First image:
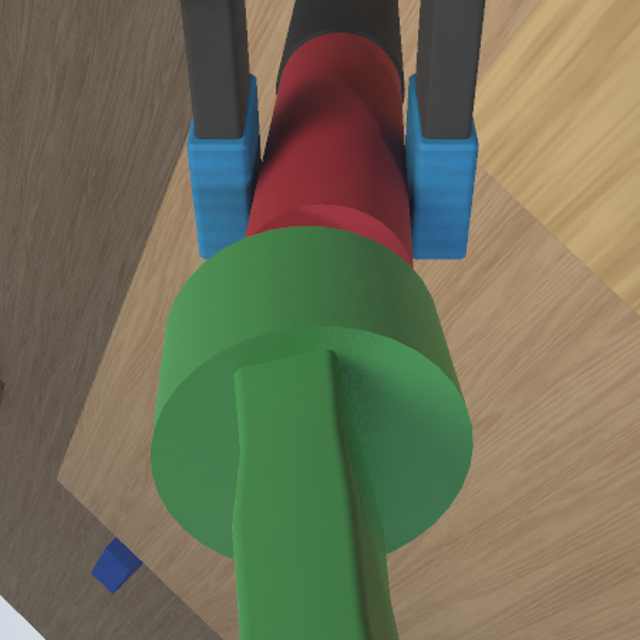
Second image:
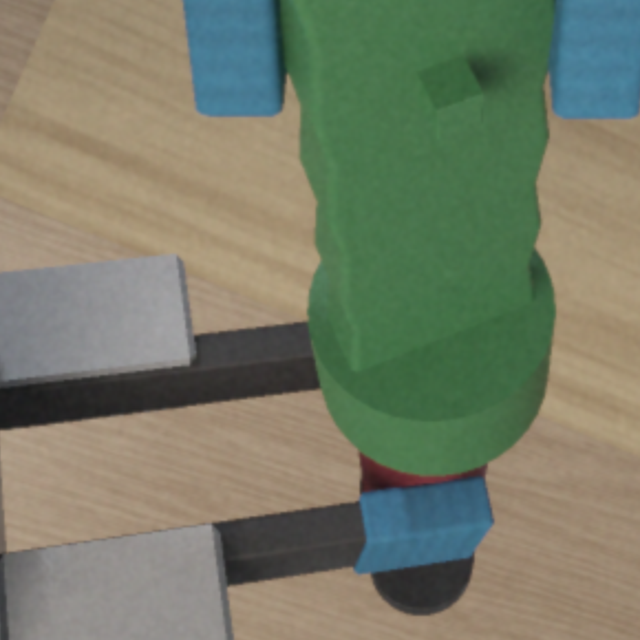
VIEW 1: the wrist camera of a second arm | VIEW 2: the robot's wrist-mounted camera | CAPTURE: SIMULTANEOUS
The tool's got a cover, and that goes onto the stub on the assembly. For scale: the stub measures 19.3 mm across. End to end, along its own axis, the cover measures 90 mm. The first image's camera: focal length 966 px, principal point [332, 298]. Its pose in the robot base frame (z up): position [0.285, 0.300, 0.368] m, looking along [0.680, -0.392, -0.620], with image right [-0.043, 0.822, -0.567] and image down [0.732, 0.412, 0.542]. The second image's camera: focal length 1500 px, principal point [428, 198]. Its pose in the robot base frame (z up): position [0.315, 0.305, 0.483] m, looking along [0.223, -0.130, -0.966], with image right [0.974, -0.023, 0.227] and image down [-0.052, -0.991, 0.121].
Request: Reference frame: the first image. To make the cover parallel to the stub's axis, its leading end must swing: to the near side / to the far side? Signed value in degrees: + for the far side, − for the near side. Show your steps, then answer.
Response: If it were straight, the cover would be seen about 36° from end-on
It's seen about 35° from end-on
Its rear end leans 36 - 35 = 1° to the near side, so its leading end points to the far side
=> -1
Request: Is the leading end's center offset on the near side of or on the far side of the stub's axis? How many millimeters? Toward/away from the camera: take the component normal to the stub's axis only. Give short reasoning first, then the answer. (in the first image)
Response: The first image: leading end at [303, 346], stub at [325, 283]
The second image: leading end at [434, 367], stub at [425, 381]
Let g be the gap along the axis, d the offset away from the first image's camera, and s the offset to the right in the first image
s ≈ -1.7 mm
In the first image it looks 6.4 mm out along the axis: 0.53 g + 0.85 d + 0.01 s = 6.4
In the second image it looks 0.9 mm across the axis (right is positive): 0.99 d - 0.13 s = 0.9
Solving: g = 11.0 mm, d = 0.7 mm
=> 0.7 mm to the far side
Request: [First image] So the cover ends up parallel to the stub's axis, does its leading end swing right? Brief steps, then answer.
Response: Leading end at [303, 346]
30 mm back along its center line: [324, 580]
If it were straight, that would be at [279, 583]
The difference has a component of 45.3 px right
At about 13.58 px/mm, that's 45.3 / 13.58 = 3.3 mm
Its rear end leans asin(3.3 / 30) = 6° that way, so its leading end points left
=> yes
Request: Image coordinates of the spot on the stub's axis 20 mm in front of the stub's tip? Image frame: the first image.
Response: [316, 399]
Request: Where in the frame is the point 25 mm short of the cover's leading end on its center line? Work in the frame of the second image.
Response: [429, 270]
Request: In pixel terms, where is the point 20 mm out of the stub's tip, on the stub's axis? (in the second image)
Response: [427, 329]
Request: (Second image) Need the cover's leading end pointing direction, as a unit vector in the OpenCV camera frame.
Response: [0.02, 0.51, 0.86]
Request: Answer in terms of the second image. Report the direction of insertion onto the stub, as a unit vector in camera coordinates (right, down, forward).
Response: [-0.01, 0.41, 0.91]
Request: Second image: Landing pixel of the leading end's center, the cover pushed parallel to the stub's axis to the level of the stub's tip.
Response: [432, 394]
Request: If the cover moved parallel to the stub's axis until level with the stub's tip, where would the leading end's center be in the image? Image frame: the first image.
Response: [309, 287]
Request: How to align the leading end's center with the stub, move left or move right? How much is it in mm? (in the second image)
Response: 0.9 mm left
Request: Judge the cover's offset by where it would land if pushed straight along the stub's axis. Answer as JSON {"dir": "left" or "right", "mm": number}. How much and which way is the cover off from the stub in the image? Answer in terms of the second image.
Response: {"dir": "right", "mm": 0.9}
